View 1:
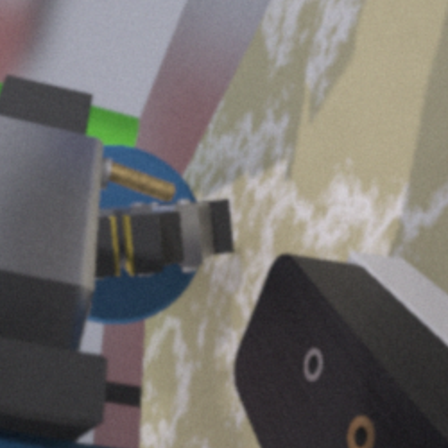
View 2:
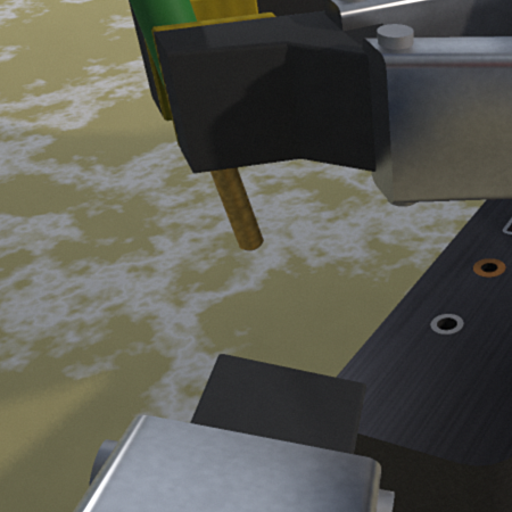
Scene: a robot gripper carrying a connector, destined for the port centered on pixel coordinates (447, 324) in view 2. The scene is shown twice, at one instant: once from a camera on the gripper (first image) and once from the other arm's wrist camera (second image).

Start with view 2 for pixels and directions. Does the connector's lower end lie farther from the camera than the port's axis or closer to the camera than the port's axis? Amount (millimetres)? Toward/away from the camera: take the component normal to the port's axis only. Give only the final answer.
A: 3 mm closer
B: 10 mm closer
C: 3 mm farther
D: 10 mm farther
B

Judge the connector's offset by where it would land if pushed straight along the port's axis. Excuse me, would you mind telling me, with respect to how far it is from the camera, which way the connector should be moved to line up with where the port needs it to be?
Farther from the camera

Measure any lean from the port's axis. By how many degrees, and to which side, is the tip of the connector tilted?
6° to the right

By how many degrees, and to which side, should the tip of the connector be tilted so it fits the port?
6° to the left
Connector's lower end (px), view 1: [172, 194]
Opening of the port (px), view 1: [313, 364]
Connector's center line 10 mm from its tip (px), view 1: [127, 177]
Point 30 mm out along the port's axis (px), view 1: [162, 348]
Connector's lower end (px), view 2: [252, 246]
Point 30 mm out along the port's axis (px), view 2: [437, 193]
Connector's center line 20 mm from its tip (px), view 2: [210, 134]
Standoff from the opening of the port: 30 mm
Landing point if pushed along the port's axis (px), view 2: [285, 382]
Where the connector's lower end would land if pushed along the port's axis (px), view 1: [300, 221]
